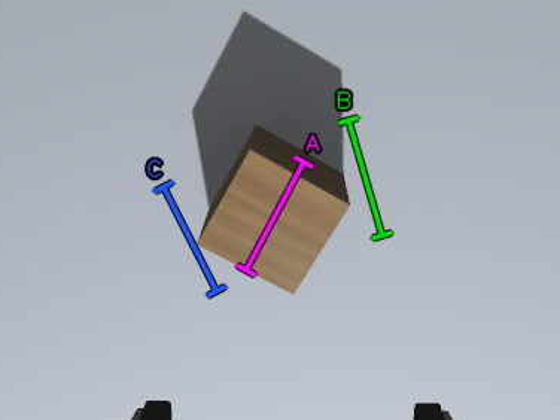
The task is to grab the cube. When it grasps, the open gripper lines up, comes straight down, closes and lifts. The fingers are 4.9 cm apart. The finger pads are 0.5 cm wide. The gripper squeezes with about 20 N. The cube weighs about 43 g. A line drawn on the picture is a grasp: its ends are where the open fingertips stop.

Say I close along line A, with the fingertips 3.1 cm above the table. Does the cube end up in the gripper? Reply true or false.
true
